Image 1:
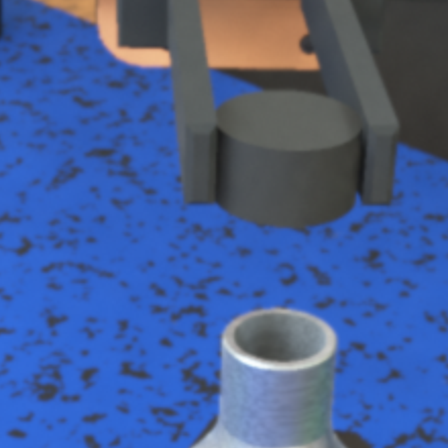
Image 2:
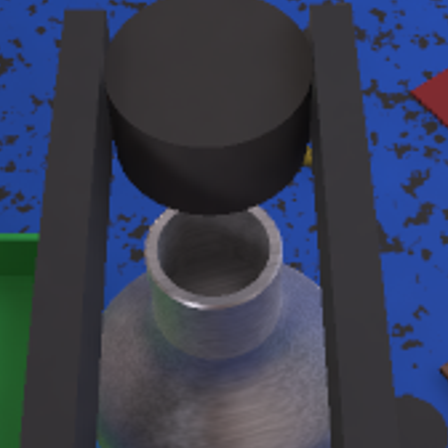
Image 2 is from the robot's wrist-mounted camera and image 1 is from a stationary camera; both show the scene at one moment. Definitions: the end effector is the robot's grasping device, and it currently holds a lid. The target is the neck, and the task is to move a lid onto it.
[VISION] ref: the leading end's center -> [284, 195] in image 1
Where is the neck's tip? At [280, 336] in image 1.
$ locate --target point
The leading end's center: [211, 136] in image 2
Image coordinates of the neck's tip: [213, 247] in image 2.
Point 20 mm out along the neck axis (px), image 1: [285, 245]
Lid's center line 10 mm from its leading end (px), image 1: [286, 145]
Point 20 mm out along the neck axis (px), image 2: [208, 175]
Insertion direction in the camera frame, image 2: [0.01, 0.68, 0.74]
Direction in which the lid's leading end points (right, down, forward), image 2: [0.01, 0.68, 0.74]
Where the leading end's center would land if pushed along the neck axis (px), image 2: [218, 250]
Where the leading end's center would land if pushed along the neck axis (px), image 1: [276, 335]
